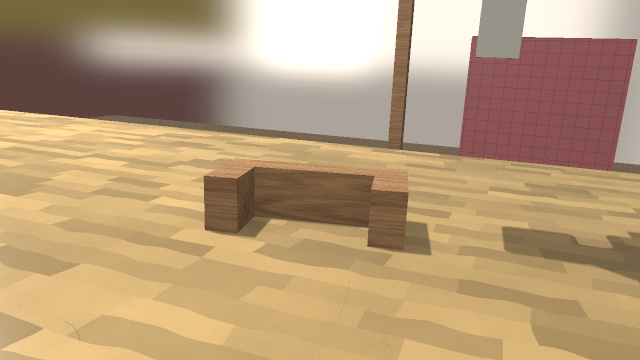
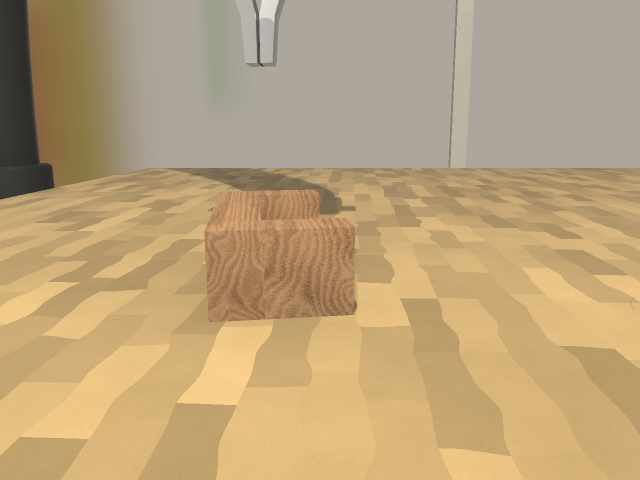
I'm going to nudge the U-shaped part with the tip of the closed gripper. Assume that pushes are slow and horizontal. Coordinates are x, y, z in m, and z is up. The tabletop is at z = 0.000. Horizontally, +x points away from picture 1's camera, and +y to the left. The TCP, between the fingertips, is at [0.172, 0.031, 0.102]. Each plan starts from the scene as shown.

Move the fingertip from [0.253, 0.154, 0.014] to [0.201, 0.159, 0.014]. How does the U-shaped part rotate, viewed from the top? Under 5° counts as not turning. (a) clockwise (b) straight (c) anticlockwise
c

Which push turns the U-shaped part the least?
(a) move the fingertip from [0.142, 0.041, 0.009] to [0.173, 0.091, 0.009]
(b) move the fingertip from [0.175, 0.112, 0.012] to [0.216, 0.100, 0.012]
(a)

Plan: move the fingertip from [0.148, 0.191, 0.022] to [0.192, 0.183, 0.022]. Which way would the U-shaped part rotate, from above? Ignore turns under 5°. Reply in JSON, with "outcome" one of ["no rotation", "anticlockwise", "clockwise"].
{"outcome": "clockwise"}

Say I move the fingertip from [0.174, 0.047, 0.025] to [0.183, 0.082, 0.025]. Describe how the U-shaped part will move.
It slides along with almost no turn.

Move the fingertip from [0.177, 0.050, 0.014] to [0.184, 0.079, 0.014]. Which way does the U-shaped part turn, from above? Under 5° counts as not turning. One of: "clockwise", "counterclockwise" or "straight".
straight

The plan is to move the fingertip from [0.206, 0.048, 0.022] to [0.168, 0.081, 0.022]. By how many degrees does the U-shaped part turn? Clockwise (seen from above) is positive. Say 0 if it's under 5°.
20

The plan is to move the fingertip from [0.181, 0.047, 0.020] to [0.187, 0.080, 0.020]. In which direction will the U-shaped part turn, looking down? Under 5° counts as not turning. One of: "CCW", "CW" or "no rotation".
no rotation

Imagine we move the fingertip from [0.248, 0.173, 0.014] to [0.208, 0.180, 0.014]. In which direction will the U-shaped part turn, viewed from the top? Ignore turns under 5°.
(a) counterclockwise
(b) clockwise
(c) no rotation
a

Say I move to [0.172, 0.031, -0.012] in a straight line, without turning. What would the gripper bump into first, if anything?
The table

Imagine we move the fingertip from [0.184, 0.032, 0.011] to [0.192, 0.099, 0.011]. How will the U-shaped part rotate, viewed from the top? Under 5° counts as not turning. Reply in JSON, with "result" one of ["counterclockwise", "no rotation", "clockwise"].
{"result": "no rotation"}

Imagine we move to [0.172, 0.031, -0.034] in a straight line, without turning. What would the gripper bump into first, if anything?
The table
